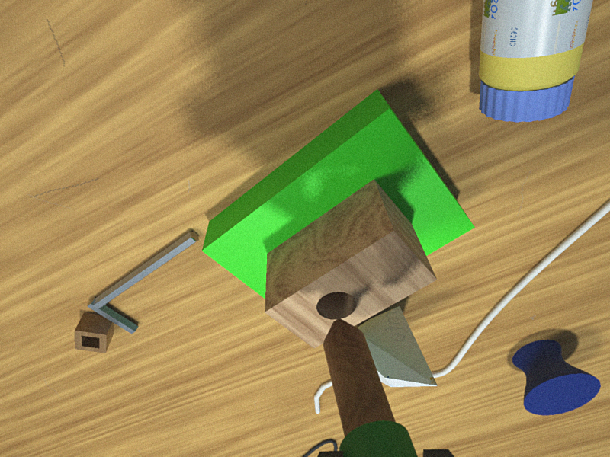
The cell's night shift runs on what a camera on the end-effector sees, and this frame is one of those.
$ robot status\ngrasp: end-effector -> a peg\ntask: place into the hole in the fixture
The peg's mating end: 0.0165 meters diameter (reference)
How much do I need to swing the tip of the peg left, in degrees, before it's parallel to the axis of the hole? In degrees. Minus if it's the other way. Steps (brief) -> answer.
Tip at (338, 324)
50 mm back along its center line: (373, 441)
If it were straight, that would be at (357, 451)
The difference has a component of 17.1 px right
At about 3.29 px/mm, that's 17.1 / 3.29 = 5.2 mm
Its back end leans asin(5.2 / 50) = 6° that way, so its tip points left
=> -6
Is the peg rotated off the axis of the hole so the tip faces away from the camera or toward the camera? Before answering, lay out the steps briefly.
If it were straight, the peg would be seen about 50° from end-on
It's seen about 46° from end-on
Its back end leans 50 - 46 = 4° toward the camera, so its tip points away from the camera
=> away
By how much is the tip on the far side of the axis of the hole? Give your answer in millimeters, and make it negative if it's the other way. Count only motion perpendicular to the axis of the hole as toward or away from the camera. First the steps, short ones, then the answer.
Tip at (338, 324), hole at (336, 306)
Gap along the axis ≈ 6.9 mm
Pushed straight in, it lands at (336, 311)
Its miss has a component of 5.2 px away from the camera
Scale that way ≈ 1.63 px/mm
Offset = 5.2 / 1.63 = 3.2 mm
=> +3.2
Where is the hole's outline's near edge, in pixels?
(334, 292)
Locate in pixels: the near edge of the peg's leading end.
(338, 319)
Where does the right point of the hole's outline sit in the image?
(356, 303)
